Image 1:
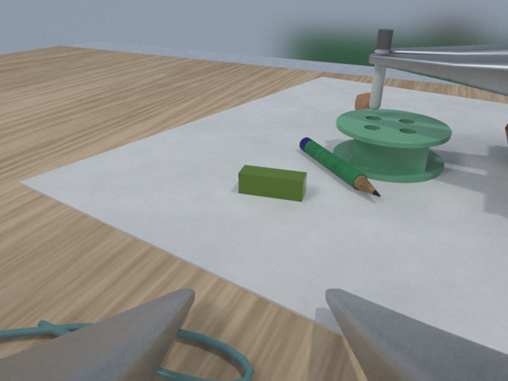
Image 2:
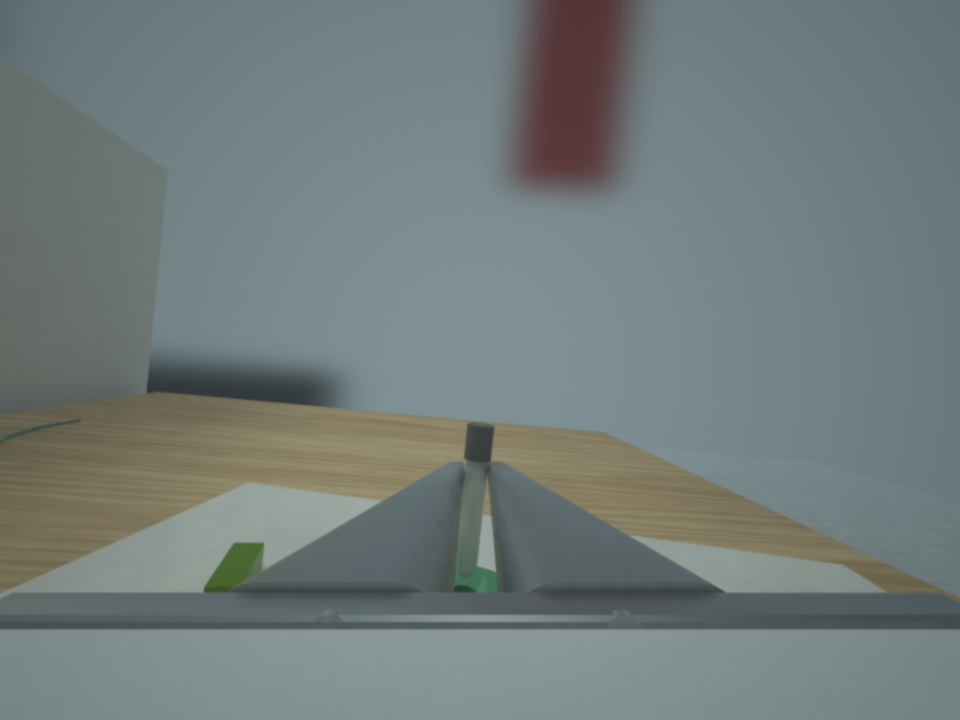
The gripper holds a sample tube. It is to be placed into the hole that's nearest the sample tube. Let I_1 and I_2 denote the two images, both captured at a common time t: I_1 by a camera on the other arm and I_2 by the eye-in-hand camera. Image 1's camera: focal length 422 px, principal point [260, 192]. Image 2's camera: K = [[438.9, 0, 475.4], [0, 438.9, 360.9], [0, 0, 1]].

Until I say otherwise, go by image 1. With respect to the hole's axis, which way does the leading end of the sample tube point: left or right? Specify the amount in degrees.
0°
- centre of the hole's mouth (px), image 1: [373, 118]
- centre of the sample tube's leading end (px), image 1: [374, 109]
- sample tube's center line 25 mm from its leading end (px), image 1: [379, 75]
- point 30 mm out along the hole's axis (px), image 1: [379, 77]
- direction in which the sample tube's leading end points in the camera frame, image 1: [-0.02, 0.89, 0.45]
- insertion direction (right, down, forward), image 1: [-0.02, 0.89, 0.45]
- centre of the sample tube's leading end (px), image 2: [464, 576]
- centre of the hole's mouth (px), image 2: [462, 593]
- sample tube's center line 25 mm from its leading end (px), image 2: [472, 508]
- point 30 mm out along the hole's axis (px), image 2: [471, 511]
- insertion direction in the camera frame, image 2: [-0.10, 0.99, 0.01]
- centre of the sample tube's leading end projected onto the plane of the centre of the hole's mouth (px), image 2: [463, 592]
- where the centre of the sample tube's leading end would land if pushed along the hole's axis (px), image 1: [373, 117]
